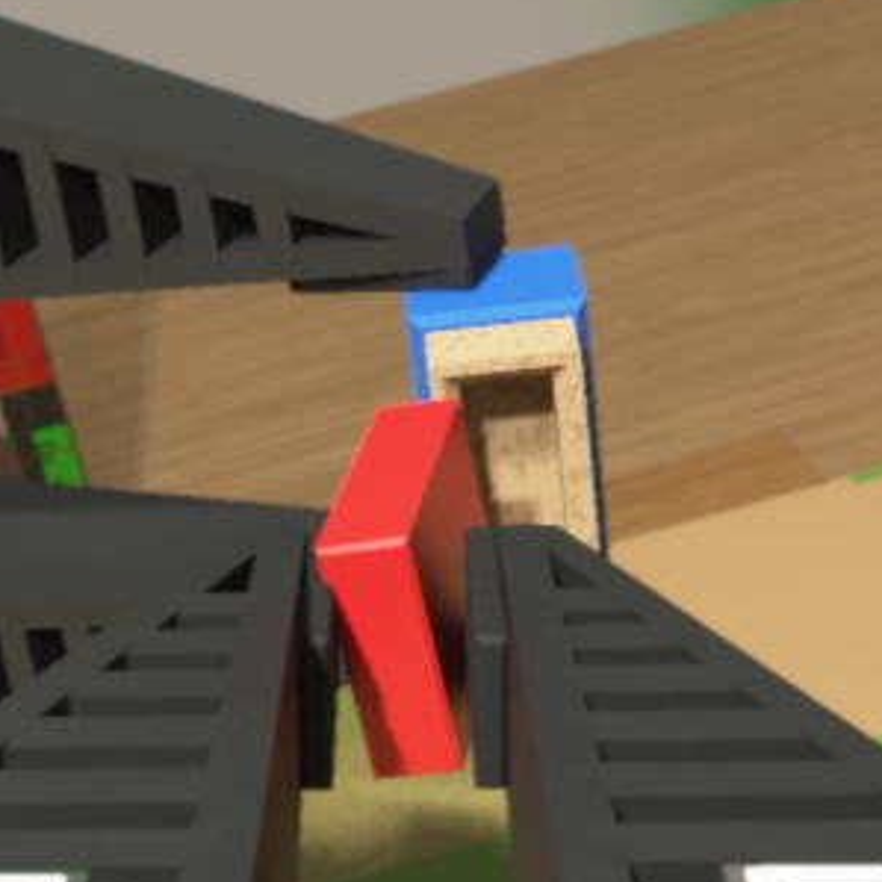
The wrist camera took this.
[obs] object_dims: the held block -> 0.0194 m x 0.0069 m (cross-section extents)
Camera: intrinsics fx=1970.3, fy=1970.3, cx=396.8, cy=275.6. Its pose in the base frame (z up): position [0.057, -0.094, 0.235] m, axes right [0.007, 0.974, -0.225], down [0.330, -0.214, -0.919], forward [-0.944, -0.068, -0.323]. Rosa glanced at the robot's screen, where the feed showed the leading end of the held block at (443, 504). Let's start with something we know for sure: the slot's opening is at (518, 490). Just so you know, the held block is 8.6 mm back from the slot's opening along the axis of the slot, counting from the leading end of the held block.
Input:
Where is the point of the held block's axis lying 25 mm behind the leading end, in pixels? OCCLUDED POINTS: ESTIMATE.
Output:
(395, 647)
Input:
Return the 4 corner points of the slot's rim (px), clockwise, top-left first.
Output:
(459, 389), (554, 379), (574, 586), (483, 596)
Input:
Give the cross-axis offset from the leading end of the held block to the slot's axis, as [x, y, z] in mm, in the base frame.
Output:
[-0.1, 6.2, -4.4]
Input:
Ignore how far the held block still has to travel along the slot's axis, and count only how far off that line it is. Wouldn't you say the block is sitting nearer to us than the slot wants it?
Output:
Yes
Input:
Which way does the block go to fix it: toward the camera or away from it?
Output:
Away from the camera, 3.7 mm.
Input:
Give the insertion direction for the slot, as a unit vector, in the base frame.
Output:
[-1.00, 0.00, 0.02]
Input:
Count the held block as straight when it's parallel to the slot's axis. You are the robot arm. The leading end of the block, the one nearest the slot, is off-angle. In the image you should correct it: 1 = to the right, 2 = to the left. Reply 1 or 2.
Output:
2
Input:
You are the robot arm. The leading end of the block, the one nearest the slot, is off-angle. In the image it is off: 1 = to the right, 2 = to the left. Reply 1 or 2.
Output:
1
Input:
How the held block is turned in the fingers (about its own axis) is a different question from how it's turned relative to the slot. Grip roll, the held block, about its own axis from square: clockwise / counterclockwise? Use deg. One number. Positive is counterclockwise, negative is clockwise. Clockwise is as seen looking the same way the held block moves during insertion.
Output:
12
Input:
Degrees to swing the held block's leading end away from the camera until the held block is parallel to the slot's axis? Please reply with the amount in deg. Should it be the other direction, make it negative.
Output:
-3
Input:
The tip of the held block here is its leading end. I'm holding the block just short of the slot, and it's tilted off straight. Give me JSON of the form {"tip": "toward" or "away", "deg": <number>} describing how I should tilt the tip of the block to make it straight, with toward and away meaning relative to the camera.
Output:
{"tip": "toward", "deg": 3}
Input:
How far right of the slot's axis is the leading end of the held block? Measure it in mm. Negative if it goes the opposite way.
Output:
-6.7
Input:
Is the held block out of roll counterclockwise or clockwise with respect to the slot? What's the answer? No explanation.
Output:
counterclockwise
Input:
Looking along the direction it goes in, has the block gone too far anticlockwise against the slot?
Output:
Yes
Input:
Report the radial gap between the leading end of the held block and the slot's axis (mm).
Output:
7.6 mm
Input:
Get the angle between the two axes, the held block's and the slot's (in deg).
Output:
10°
